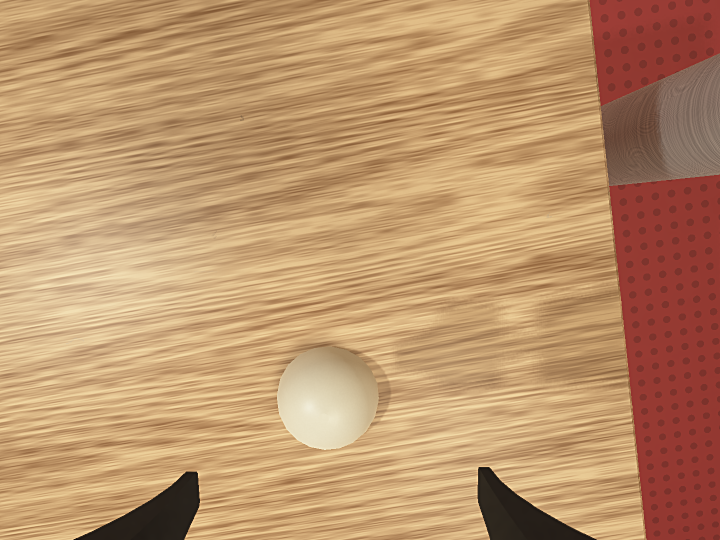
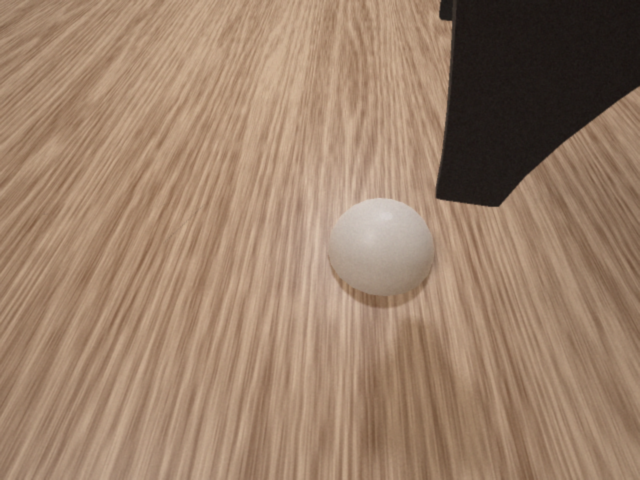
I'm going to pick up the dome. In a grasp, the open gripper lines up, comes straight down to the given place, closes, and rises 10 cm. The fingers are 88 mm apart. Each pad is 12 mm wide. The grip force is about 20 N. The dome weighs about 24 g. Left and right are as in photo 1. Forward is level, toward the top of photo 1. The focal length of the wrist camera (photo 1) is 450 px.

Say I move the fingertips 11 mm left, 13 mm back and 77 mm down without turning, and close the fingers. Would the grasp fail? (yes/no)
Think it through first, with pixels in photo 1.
Open fingertips: [234, 417] and [414, 414]
Their height above the table: 20 mm
Way in: clear.
The fingers overlap it by 7 mm from their tips.
They meet a corner or a slope.
That's too steep for friction to hold.
Answer: yes

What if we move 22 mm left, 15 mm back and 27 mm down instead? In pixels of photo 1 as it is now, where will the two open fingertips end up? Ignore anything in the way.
[167, 479] and [399, 476]

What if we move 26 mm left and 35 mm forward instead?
[110, 380] and [397, 375]

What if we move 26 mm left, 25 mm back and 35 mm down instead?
[168, 492] and [388, 489]

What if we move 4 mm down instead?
[203, 480] and [474, 476]

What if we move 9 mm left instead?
[170, 487] and [448, 483]

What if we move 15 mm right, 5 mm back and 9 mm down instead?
[254, 485] and [515, 481]

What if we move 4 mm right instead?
[212, 487] and [491, 483]
